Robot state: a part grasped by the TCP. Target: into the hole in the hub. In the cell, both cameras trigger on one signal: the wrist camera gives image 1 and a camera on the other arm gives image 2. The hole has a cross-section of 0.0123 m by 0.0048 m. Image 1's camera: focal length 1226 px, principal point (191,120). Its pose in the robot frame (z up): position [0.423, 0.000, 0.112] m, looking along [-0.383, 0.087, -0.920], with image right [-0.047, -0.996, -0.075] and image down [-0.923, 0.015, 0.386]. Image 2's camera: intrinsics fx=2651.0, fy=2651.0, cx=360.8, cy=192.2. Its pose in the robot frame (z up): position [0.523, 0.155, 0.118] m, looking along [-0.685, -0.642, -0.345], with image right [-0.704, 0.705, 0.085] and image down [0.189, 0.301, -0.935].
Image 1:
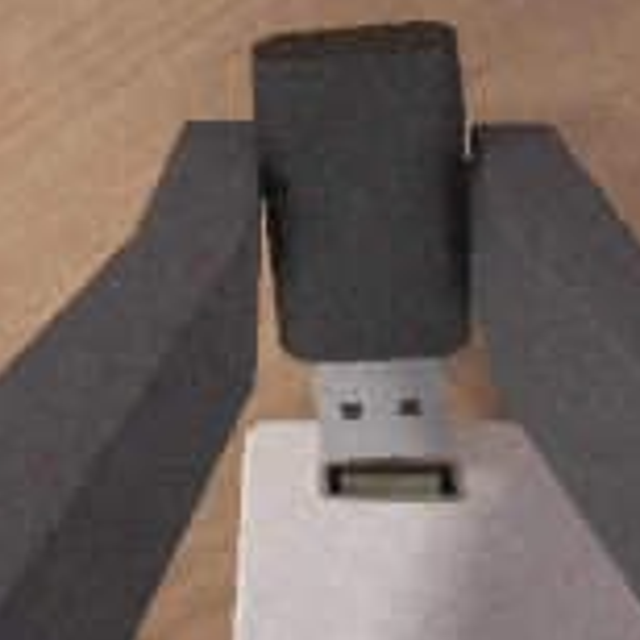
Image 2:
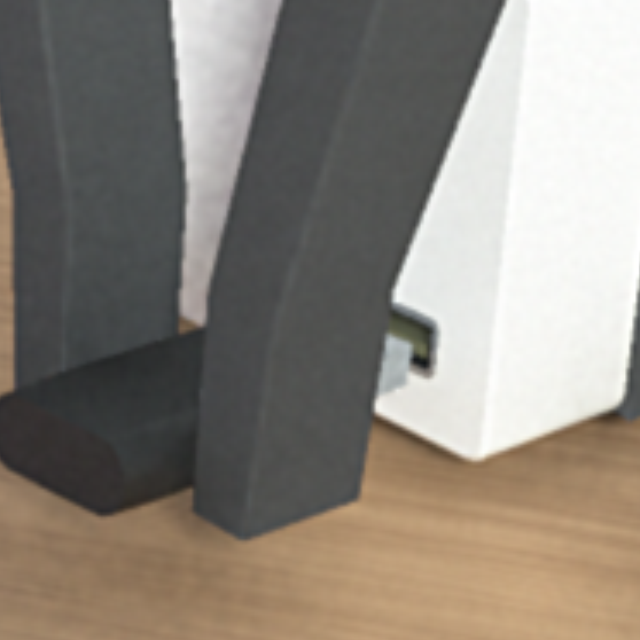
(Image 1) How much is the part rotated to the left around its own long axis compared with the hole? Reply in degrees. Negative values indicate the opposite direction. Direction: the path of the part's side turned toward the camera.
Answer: 0
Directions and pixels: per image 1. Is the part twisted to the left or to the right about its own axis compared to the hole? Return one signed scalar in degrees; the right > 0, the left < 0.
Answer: 0
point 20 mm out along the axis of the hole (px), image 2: (238,376)
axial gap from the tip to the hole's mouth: 4 mm
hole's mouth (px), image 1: (391,479)
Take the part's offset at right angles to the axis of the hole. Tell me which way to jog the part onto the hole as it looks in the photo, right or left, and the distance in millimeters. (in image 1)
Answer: Right, 1 millimeter
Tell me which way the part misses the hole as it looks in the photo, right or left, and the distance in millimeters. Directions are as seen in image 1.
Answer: Left, 1 millimeter
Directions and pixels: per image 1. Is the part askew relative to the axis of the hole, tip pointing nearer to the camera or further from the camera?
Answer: further
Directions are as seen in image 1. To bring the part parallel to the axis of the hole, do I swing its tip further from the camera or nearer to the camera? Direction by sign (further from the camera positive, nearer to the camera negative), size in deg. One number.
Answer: -2
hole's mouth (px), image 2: (386,328)
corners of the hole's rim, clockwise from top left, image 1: (326,463), (452,464), (458,497), (327,495)
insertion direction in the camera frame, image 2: [0.70, -0.19, 0.68]
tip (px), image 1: (382,443)
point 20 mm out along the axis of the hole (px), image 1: (394,301)
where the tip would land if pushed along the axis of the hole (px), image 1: (382,476)
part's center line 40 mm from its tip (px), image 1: (353,56)
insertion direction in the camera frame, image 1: [0.05, 0.92, 0.38]
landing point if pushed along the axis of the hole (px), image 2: (391,336)
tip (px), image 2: (364,345)
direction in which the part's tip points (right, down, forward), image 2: [0.65, -0.19, 0.74]
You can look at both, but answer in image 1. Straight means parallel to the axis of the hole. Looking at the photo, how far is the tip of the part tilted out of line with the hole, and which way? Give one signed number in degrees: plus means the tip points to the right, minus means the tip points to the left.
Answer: 4°
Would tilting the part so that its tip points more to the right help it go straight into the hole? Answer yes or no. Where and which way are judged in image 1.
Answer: no
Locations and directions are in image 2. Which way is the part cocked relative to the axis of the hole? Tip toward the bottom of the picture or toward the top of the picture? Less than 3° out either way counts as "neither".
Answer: neither
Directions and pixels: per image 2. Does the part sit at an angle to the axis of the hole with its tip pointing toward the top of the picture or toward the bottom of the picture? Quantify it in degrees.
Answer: up, 1°
